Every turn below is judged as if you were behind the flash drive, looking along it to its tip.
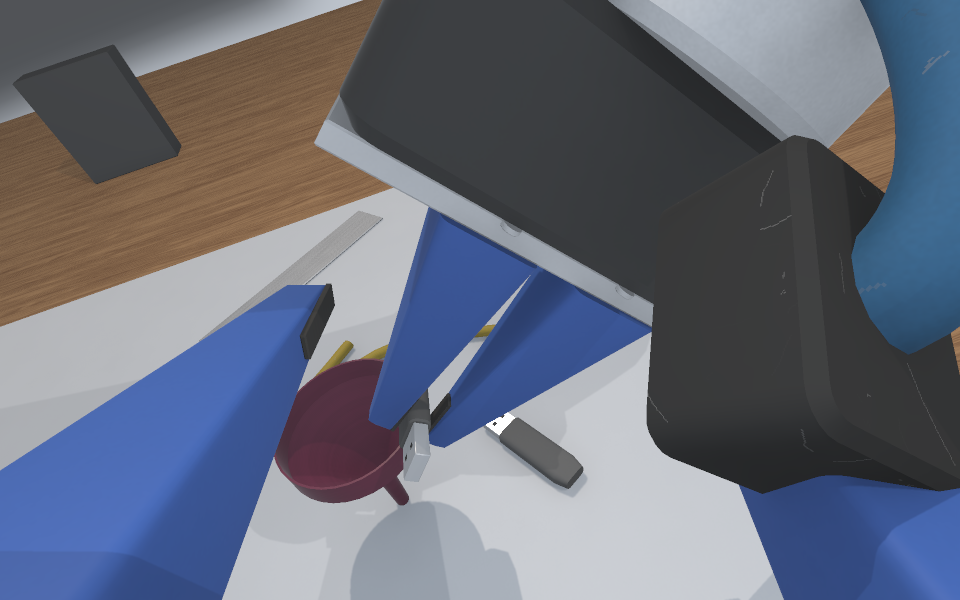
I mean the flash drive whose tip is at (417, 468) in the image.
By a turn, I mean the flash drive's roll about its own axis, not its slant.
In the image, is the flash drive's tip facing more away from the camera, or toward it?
toward

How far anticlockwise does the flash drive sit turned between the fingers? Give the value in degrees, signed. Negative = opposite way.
-12

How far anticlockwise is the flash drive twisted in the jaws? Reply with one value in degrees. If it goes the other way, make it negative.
-12
